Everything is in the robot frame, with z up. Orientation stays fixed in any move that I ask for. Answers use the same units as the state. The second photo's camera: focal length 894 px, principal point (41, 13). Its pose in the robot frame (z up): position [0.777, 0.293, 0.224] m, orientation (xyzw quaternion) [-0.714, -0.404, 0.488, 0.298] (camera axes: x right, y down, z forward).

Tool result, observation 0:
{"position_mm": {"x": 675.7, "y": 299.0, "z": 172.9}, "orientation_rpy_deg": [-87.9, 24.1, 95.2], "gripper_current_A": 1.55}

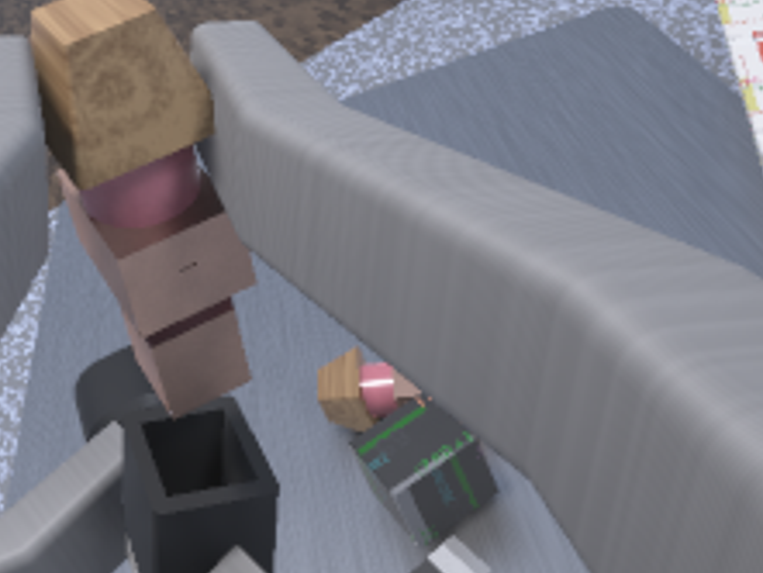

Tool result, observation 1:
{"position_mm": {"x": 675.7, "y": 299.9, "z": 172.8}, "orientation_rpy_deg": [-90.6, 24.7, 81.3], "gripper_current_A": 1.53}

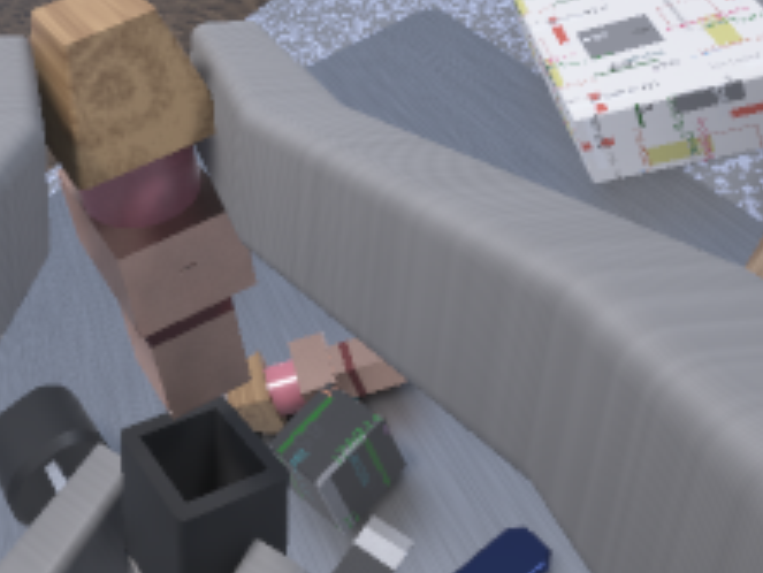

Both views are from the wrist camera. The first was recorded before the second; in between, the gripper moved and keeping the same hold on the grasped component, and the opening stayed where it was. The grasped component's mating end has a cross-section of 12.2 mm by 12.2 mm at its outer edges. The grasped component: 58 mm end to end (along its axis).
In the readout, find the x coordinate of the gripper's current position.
675.7 mm
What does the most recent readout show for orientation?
[-90.6, 24.7, 81.3]
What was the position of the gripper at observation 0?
{"x": 675.7, "y": 299.0, "z": 172.9}
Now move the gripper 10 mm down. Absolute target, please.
{"x": 675.7, "y": 299.9, "z": 162.8}
